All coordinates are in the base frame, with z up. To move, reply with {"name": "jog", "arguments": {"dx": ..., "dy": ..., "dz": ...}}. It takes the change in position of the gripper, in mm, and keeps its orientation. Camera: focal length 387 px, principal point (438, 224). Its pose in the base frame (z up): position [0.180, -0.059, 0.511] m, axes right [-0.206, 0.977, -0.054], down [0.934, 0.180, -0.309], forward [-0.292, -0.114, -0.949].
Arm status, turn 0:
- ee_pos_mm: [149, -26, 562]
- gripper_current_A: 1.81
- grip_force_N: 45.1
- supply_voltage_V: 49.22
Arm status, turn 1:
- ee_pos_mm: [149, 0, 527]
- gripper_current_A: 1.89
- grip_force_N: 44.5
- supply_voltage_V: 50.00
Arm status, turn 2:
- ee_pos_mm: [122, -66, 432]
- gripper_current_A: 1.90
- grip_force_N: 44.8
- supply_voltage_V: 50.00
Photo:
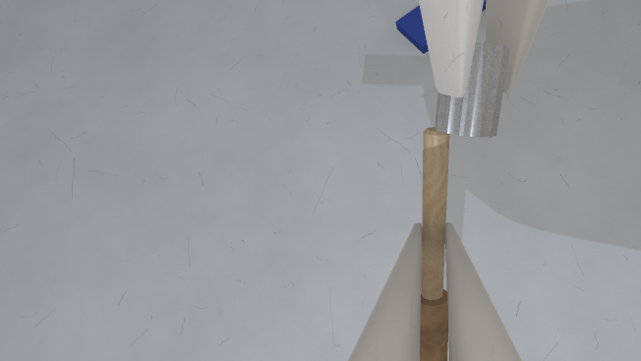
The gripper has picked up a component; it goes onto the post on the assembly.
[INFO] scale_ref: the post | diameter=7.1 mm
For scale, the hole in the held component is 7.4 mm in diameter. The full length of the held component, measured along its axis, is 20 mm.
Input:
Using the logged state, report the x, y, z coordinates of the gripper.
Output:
[122, -66, 432]

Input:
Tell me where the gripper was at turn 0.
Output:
[149, -26, 562]

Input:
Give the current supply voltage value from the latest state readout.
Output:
50.00 V

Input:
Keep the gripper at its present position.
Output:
{"name": "jog", "arguments": {"dx": 0, "dy": 0, "dz": 0}}
